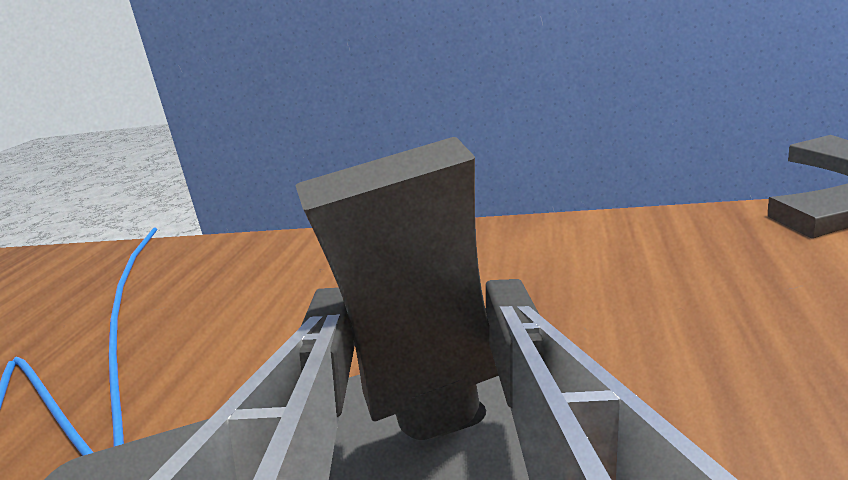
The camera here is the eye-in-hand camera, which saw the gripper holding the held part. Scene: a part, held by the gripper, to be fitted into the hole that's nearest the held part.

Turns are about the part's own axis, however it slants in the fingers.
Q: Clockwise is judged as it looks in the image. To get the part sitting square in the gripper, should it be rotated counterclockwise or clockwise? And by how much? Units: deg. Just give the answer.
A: clockwise, 16.0°
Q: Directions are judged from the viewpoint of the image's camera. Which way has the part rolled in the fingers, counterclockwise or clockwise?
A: counterclockwise
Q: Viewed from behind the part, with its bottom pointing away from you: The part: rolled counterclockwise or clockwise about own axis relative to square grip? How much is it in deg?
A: counterclockwise, 16.0°
